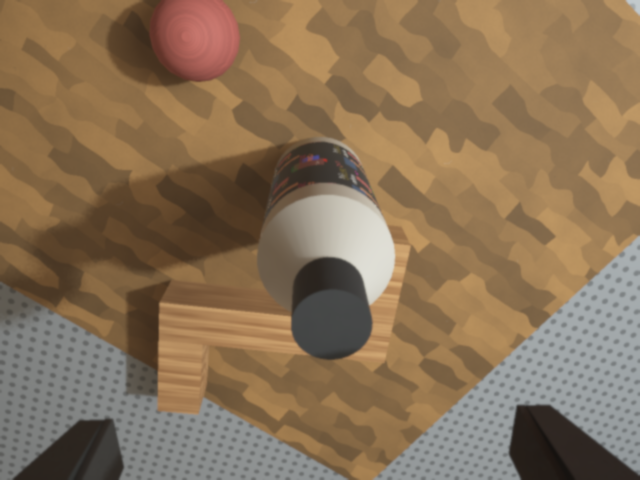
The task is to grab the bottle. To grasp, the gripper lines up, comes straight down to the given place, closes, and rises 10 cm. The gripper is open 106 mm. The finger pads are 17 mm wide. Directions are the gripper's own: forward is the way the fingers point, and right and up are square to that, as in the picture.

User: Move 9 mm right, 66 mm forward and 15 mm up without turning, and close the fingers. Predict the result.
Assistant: It's held firmly, and lifts cleanly.

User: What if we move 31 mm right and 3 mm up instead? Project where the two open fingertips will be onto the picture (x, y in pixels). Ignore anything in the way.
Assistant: (234, 428) and (627, 415)
